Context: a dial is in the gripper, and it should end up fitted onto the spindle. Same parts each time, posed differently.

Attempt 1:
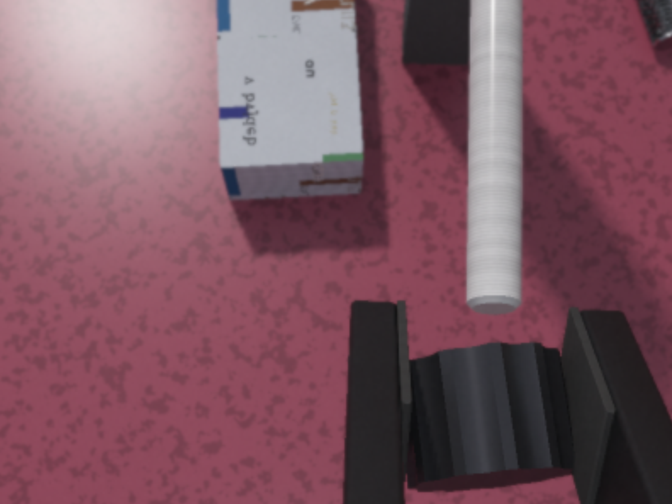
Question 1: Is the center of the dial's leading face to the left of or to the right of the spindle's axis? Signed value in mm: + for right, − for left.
-2.2
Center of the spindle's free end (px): (493, 308)

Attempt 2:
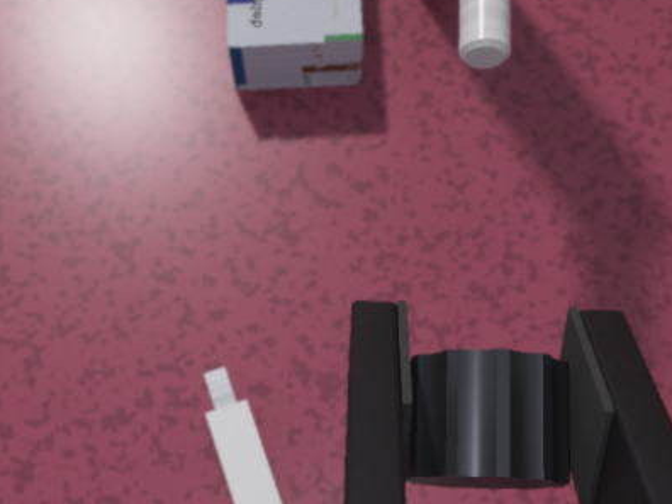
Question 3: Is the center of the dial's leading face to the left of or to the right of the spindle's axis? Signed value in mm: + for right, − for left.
0.0
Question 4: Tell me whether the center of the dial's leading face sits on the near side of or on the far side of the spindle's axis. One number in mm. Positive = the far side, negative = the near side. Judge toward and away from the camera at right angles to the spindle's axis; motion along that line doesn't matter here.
-0.1
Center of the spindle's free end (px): (484, 57)

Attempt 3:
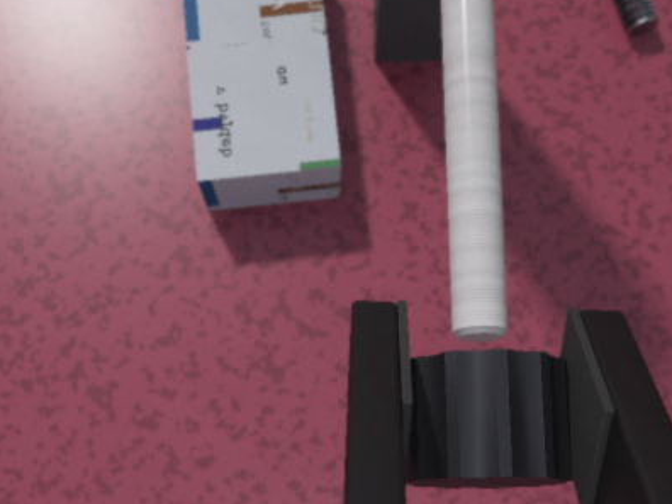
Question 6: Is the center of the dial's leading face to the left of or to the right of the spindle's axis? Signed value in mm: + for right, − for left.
0.0
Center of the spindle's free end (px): (480, 337)

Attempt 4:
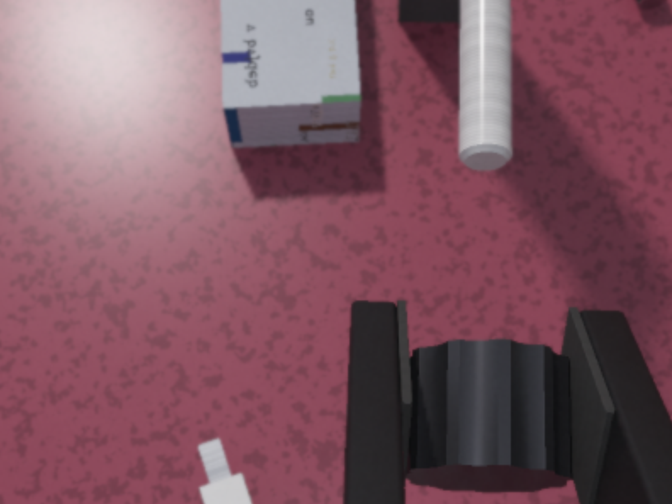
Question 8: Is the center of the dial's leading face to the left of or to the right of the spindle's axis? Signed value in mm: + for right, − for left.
0.0
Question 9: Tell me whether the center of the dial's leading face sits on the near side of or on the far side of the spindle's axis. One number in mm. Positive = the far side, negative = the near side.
0.0
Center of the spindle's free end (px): (485, 161)

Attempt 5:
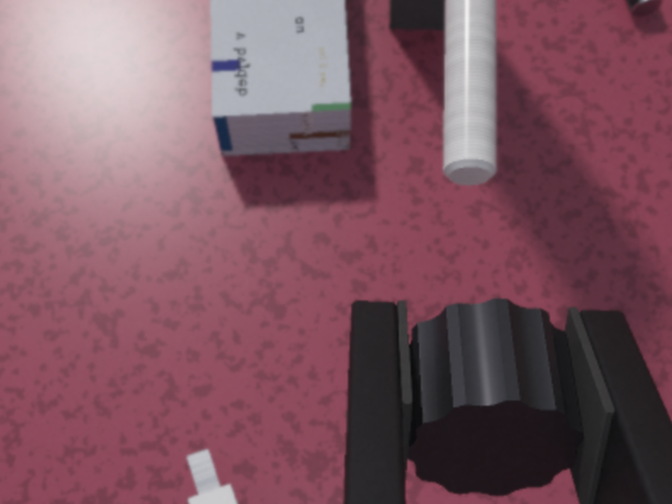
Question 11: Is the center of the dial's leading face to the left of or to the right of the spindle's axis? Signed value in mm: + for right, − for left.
1.9
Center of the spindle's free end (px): (469, 176)

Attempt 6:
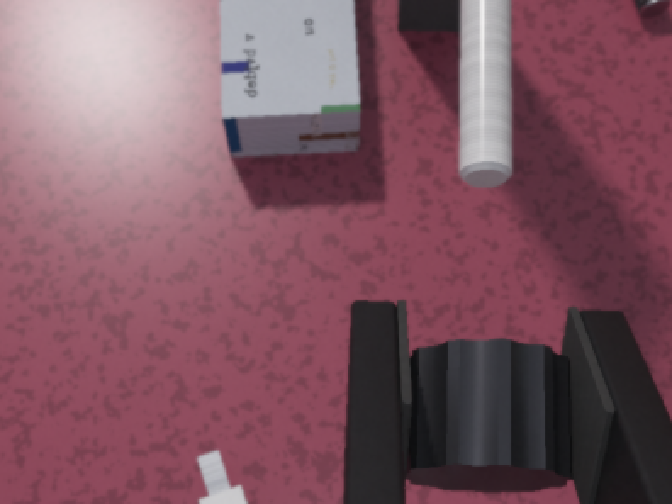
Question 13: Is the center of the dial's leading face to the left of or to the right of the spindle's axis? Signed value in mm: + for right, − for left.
0.0
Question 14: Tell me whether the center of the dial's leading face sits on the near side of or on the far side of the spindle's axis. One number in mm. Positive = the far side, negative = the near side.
0.1
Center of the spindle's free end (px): (485, 178)
